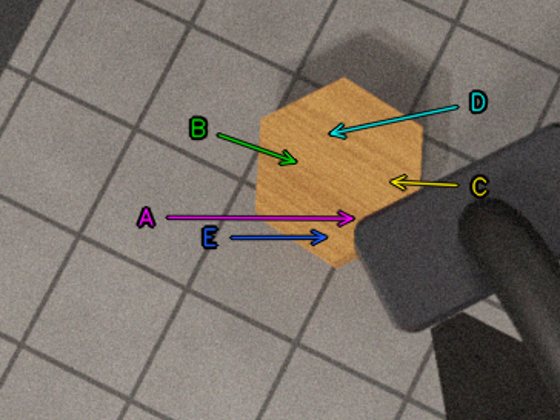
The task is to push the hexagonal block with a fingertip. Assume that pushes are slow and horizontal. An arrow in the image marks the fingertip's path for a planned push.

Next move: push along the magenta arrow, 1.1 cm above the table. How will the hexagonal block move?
It slides, and turns counterclockwise by about 40° (seen from above).
